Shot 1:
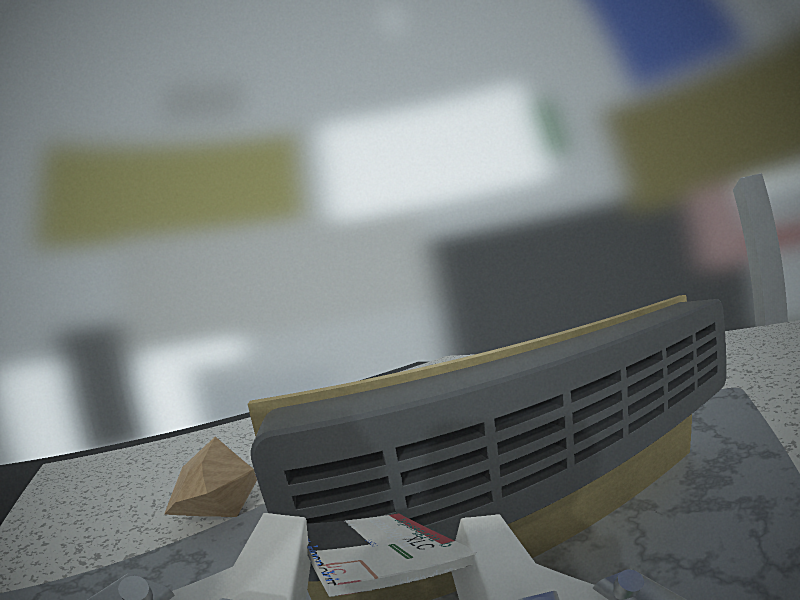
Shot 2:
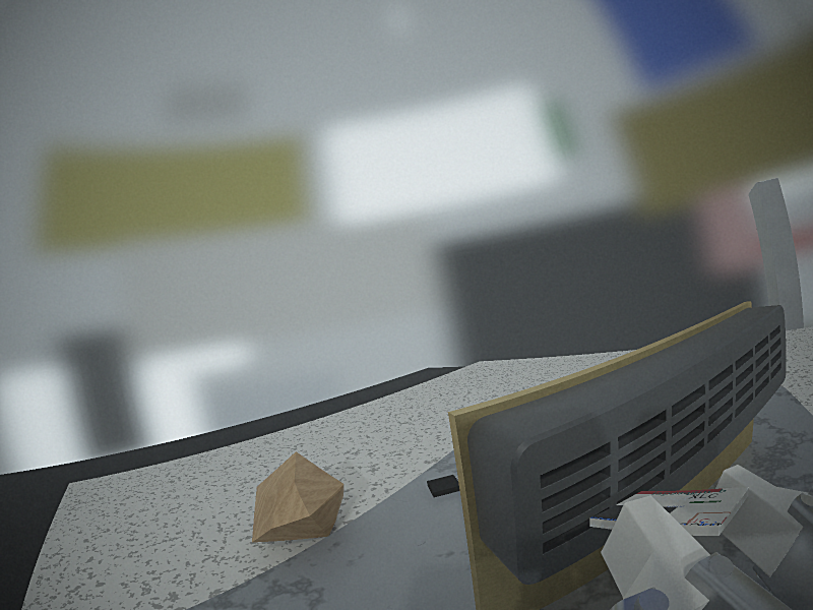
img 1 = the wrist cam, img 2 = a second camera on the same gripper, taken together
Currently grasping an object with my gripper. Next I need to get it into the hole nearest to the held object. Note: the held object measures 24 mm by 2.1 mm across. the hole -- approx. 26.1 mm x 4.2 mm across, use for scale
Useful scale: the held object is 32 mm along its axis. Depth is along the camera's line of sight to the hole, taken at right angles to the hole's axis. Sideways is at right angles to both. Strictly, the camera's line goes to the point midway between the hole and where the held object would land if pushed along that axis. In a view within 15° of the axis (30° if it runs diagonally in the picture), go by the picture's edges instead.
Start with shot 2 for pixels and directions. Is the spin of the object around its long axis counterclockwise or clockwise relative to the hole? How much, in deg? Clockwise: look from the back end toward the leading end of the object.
Clockwise, 12°
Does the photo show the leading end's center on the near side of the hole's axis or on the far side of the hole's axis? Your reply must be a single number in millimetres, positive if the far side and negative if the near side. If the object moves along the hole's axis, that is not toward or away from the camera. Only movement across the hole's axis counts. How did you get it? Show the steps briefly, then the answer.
Shot 2: leading end at [617, 507], hole at [579, 488]
Shot 1: leading end at [349, 524], hole at [341, 494]
Let g be the gap along the axis, d the offset away from shot 2's camera, and s the offset downward in shot 2
s ≈ 0.0 mm
In shot 2 it looks 11.8 mm out along the axis: 0.75 g + 0.66 d = 11.8
In shot 1 it looks 0.0 mm across the axis (right is positive): 0.74 d - 0.67 s = 0.0
Solving: g = 15.7 mm, d = 0.0 mm
Answer: 0.0
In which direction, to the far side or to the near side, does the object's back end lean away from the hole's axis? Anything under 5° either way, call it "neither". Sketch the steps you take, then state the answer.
If it were straight, the object would be seen about 56° from end-on
It's seen about 57° from end-on
Its back end leans 57 - 56 = 1° to the far side, so its leading end points to the near side
Answer: neither
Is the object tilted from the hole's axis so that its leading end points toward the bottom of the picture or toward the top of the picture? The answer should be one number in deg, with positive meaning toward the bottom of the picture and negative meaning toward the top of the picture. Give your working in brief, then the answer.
Leading end at [617, 507]
30 mm back along its center line: [728, 508]
If it were straight, that would be at [713, 552]
The difference has a component of 46.0 px toward the top of the picture
At about 5.07 px/mm, that's 46.0 / 5.07 = 9.1 mm
Its back end leans asin(9.1 / 30) = 18° that way, so its leading end points toward the bottom of the picture
Answer: 18
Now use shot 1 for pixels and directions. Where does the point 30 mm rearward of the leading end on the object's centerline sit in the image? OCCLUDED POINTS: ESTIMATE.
[405, 572]
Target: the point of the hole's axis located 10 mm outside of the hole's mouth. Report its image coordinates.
[346, 512]
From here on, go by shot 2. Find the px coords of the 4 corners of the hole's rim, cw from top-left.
[541, 500], [610, 464], [610, 476], [542, 512]
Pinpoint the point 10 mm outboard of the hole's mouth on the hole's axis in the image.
[602, 500]
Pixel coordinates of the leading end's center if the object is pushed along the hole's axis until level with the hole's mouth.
[579, 488]
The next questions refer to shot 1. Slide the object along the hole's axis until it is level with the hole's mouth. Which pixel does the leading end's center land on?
[341, 494]
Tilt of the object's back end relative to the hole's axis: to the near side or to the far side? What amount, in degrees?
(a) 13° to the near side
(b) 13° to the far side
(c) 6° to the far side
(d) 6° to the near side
a
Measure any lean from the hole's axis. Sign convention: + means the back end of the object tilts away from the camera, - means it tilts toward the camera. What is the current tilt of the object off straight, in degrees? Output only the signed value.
-13
